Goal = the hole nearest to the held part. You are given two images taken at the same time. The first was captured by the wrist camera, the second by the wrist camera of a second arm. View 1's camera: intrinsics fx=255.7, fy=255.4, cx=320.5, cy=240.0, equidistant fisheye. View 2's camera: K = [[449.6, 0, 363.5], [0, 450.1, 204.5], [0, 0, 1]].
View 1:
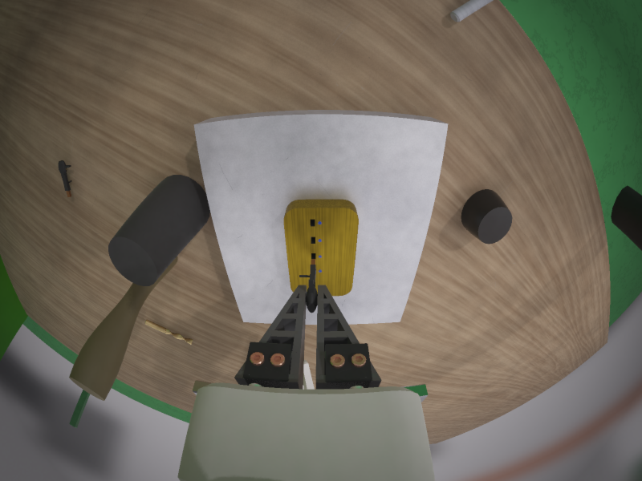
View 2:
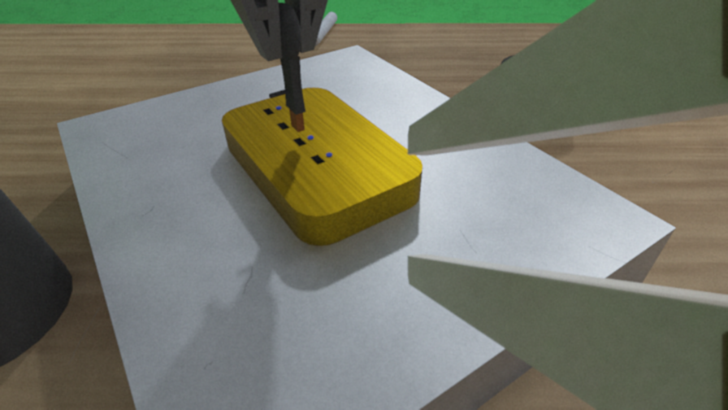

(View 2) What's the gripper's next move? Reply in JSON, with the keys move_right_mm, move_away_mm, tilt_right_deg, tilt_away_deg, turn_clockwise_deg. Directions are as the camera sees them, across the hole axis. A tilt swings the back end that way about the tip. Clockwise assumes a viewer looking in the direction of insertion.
{"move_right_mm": 0.0, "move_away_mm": 0.0, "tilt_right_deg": 0, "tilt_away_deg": 0, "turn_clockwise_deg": 0}
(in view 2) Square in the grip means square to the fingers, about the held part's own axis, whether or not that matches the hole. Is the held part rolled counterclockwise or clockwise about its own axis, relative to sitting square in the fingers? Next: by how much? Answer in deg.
Hard to tell from this view: somewhere between 14° clockwise and 17° counterclockwise. I'd look again from closer, or from another side.
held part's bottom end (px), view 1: (313, 261)
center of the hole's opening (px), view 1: (313, 256)
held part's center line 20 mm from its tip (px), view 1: (312, 283)
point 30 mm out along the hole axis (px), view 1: (312, 289)
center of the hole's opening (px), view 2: (299, 141)
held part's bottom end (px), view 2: (298, 128)
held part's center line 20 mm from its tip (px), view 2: (291, 70)
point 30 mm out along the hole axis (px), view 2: (289, 55)
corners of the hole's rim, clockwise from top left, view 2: (292, 139), (299, 137), (306, 143), (299, 146)
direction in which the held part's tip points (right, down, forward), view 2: [0.01, 0.76, 0.65]
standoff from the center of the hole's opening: 5.3 mm
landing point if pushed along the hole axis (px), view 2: (299, 141)
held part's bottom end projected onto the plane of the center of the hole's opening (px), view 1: (313, 256)
